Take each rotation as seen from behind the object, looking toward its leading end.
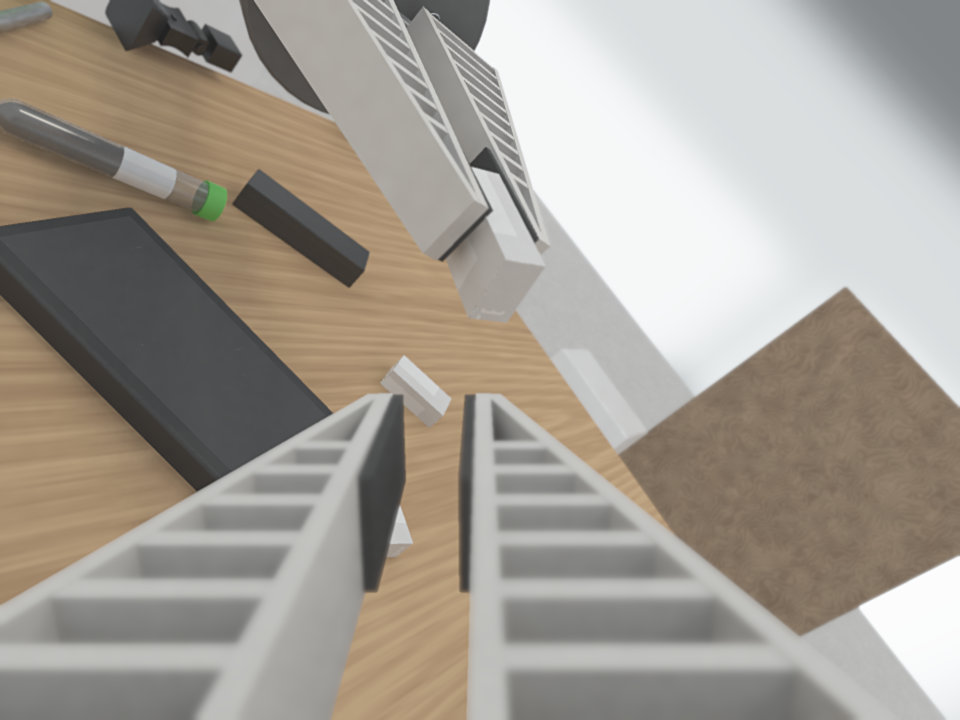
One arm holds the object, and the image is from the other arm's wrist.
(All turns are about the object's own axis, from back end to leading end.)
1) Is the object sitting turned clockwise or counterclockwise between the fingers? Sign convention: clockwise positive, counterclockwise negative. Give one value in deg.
18
